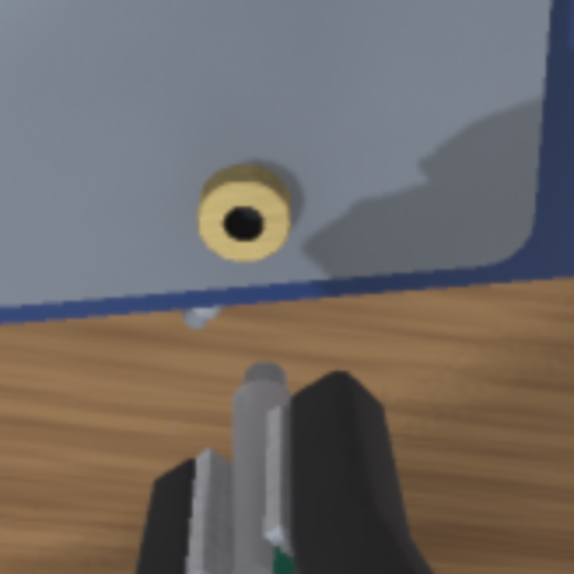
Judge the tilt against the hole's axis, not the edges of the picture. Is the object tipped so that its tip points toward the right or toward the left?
Its tip points toward the right.
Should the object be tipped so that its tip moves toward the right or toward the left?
Its tip should move toward the left.
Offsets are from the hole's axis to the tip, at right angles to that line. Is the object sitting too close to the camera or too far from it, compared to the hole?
Too far
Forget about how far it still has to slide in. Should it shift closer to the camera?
Yes
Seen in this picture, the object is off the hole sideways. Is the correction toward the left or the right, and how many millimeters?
Toward the left, 3.9 mm
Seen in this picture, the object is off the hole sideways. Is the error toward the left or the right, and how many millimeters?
Toward the right, 3.9 mm
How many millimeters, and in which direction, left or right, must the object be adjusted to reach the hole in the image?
3.9 mm, left
